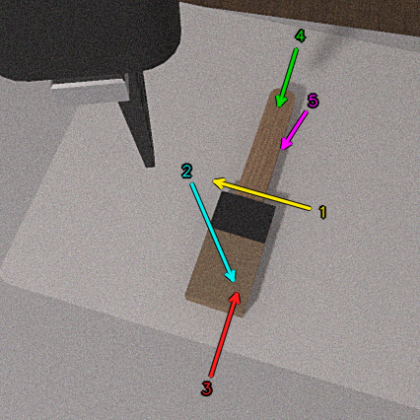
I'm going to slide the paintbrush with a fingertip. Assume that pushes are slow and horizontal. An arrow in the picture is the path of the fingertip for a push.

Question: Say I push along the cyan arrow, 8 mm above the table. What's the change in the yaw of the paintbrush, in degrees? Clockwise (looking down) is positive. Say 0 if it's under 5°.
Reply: -16
